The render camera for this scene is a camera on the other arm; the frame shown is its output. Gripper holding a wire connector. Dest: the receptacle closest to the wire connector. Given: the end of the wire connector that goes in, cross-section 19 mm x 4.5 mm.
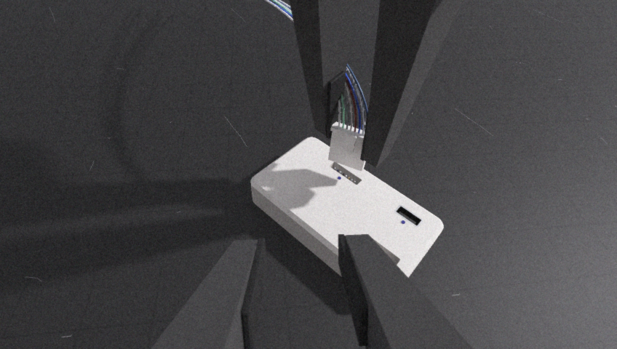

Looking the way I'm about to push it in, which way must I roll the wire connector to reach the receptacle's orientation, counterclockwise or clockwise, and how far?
Clockwise, 19°.
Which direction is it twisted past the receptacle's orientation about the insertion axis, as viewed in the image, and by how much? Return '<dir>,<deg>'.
counterclockwise,19
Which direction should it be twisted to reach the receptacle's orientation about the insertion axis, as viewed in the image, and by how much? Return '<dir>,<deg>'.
clockwise,19
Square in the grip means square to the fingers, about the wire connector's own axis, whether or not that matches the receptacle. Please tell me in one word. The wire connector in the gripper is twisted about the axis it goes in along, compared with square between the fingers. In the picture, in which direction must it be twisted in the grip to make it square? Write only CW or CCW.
CW
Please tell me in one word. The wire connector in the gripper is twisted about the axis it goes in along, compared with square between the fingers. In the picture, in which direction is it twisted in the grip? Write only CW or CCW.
CCW
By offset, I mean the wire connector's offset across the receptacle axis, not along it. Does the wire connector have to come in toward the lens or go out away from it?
out
